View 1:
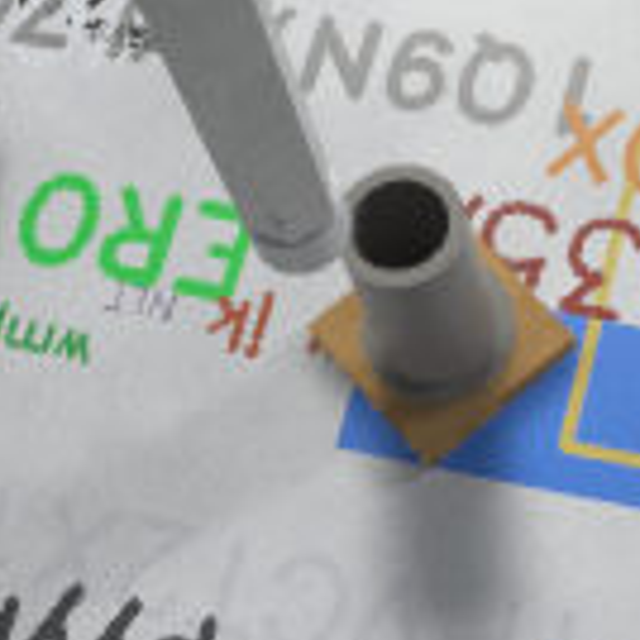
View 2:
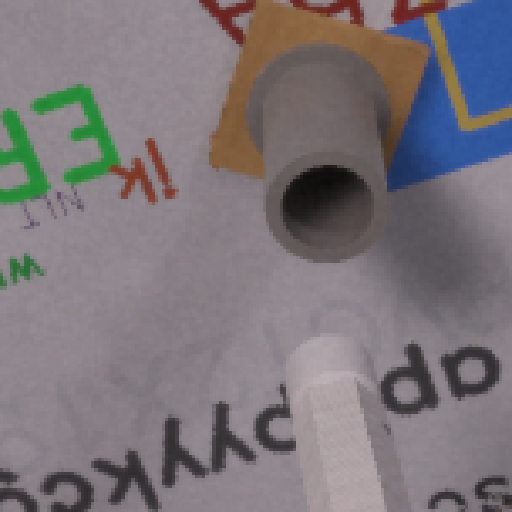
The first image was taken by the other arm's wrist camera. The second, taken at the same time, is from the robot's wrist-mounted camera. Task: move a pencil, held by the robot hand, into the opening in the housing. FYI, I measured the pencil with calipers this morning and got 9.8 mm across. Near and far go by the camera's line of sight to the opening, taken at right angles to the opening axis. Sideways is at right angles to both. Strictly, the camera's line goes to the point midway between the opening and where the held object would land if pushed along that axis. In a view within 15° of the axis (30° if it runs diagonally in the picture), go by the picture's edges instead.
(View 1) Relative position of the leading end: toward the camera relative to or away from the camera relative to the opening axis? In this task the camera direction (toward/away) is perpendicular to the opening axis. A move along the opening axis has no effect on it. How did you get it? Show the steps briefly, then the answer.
View 1: leading end at (302,231), opening at (399,224)
View 2: leading end at (327,368), opening at (327,207)
Let g be the gap along the axis, d the offset away from view 1's camera, and s the offset to the right in view 1
s ≈ -9.3 mm
In view 1 it looks 2.7 mm out along the axis: 0.46 g + 0.89 d + 0.04 s = 2.7
In view 2 it looks 17.2 mm out along the axis: 0.44 g - 0.58 d - 0.69 s = 17.2
Solving: g = 17.3 mm, d = -5.5 mm
So: toward
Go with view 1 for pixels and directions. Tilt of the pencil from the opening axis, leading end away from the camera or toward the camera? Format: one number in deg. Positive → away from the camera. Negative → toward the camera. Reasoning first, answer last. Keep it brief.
If it were straight, the pencil would be seen about 28° from end-on
It's seen about 23° from end-on
Its rear end leans 28 - 23 = 5° toward the camera, so its leading end points away from the camera
So: 5
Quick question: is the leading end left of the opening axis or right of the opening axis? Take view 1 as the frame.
left
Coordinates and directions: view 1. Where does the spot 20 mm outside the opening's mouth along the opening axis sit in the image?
(366,135)
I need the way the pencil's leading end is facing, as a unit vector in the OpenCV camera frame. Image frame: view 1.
[-0.04, 0.40, 0.91]
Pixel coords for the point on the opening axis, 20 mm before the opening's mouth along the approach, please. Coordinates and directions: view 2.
(335,291)
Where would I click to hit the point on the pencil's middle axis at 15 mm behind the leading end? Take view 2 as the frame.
(345,448)
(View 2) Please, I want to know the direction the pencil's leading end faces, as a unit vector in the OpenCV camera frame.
[-0.11, -0.49, 0.86]
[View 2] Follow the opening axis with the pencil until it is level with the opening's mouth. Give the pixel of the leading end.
(321,291)
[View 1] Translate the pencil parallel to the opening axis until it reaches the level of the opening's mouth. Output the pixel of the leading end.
(336,303)
